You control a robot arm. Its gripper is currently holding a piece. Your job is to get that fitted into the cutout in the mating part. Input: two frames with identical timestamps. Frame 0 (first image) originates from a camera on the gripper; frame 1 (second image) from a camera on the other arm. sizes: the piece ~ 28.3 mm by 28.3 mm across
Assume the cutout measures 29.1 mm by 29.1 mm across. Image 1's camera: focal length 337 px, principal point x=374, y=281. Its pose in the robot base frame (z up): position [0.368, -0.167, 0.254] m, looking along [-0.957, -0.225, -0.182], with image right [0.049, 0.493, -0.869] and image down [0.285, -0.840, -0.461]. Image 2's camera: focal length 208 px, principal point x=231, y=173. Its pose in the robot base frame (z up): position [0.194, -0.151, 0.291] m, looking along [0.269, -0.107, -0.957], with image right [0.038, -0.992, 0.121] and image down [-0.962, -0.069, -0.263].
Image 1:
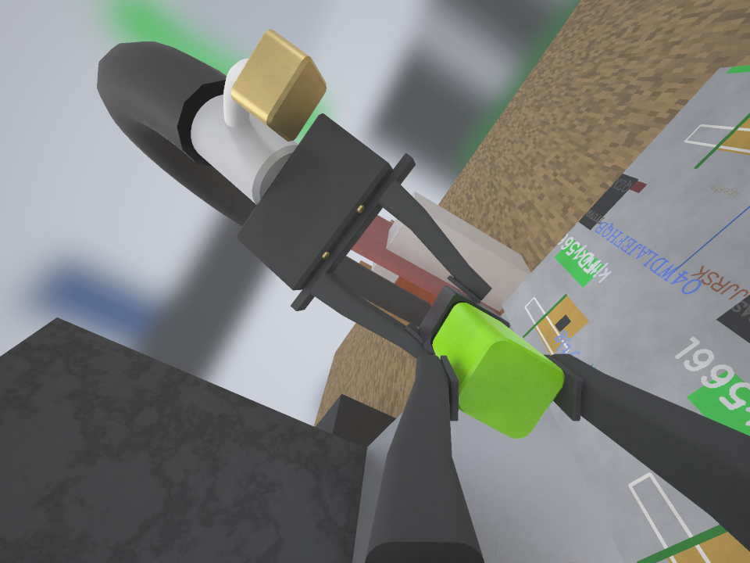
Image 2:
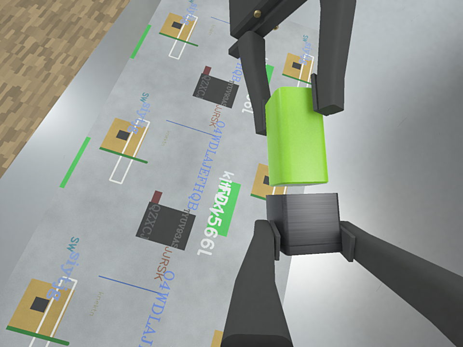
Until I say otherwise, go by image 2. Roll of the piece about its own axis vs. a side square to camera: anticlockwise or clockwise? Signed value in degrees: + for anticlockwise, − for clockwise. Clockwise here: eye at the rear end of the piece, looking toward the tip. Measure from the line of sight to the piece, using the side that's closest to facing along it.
25
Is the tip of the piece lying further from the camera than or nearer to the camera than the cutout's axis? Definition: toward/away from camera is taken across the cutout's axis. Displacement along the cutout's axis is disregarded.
nearer
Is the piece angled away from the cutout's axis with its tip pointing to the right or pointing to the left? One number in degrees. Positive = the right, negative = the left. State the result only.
0
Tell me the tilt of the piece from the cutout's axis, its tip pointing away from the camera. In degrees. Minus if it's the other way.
-1
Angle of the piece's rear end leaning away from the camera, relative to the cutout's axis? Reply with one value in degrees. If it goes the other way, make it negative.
1
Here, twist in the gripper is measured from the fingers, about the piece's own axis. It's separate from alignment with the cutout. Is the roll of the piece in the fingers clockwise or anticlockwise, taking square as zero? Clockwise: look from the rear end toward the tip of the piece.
clockwise
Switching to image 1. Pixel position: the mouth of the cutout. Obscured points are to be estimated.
x=466, y=335
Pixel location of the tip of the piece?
x=468, y=337
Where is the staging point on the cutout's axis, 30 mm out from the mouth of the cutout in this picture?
x=482, y=357
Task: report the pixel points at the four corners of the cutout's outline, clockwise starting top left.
x=456, y=296, x=507, y=325, x=476, y=374, x=426, y=346
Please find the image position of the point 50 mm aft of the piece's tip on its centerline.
x=504, y=382
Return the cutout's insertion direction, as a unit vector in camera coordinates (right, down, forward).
[0.04, -0.14, 0.99]
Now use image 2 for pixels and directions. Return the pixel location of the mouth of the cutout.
x=298, y=193
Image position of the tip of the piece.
x=297, y=185
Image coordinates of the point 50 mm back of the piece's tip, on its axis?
x=291, y=106
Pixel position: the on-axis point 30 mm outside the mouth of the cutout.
x=295, y=145
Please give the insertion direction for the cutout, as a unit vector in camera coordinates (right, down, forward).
[0.03, 0.99, -0.11]
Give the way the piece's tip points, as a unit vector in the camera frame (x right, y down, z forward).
[0.03, 0.99, -0.12]
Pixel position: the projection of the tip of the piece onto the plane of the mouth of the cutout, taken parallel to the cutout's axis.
x=297, y=193
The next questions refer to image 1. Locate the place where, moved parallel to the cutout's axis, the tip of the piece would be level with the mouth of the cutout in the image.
x=466, y=334
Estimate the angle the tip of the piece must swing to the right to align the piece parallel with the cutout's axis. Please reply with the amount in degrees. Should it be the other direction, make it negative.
1
